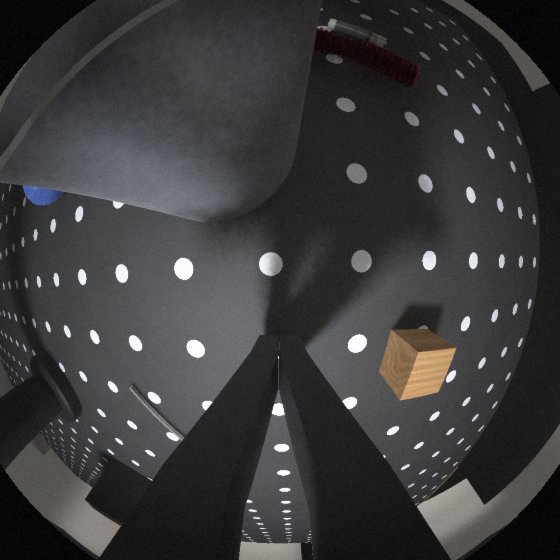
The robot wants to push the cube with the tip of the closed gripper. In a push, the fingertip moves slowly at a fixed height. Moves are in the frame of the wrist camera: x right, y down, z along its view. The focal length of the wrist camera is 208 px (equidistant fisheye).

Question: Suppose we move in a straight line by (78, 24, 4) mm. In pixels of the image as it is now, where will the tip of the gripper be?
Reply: (406, 377)

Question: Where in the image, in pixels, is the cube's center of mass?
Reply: (416, 361)

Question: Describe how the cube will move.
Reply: It slides, and turns counterclockwise by about 30° (seen from above).

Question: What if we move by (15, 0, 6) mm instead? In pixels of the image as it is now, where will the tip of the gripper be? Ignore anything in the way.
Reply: (307, 348)
